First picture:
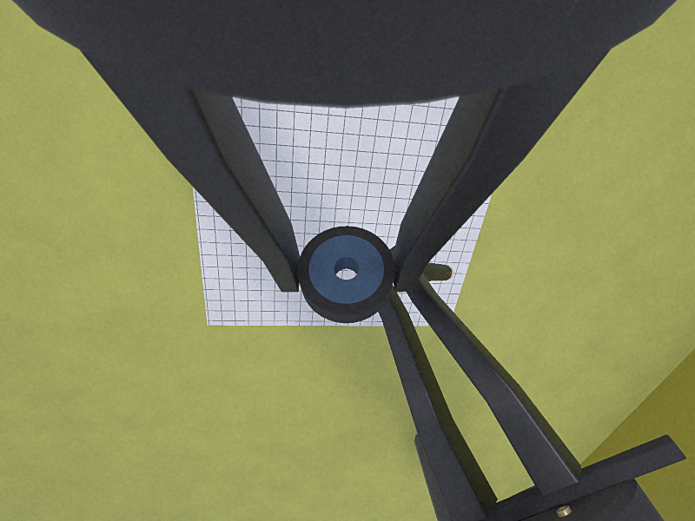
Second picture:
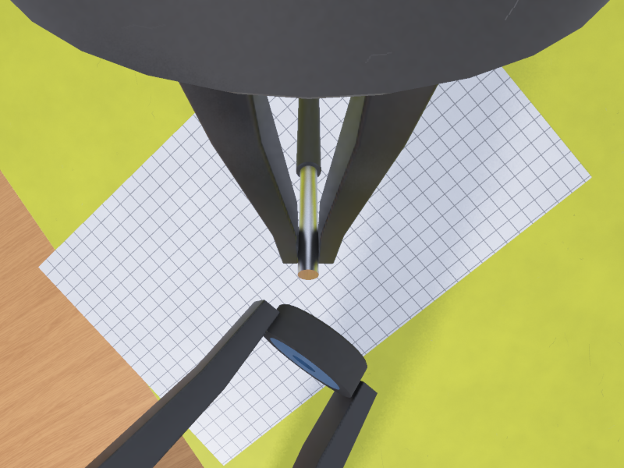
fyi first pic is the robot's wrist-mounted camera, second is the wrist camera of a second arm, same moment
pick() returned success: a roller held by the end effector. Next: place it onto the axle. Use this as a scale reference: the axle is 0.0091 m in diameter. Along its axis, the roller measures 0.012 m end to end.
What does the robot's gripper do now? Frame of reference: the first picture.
Tilt the roller's rear end 24 degrees down in the image and 26 degrees farther from the camera, pivoting on its leading end. Move the roller 5.0 mm up in the image and 3.0 mm closer to the camera. Then slide it straight on.
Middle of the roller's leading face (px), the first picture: [346, 279]
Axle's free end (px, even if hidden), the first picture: [376, 269]
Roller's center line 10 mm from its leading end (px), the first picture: [346, 270]
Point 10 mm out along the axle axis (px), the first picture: [368, 268]
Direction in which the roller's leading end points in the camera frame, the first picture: [0.00, 0.43, 0.90]
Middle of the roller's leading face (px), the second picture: [322, 335]
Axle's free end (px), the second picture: [308, 274]
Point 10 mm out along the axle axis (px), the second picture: [308, 296]
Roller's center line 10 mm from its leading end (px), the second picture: [307, 358]
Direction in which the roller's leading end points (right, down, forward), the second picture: [0.56, -0.72, 0.41]
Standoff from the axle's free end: 27.1 mm
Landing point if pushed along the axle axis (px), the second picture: [320, 272]
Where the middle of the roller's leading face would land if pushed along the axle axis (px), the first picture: [371, 279]
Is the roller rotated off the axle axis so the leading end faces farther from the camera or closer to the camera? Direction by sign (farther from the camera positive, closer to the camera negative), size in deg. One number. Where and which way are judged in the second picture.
-6
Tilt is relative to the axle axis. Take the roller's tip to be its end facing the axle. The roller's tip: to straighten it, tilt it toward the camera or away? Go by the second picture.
Away, by 6°.
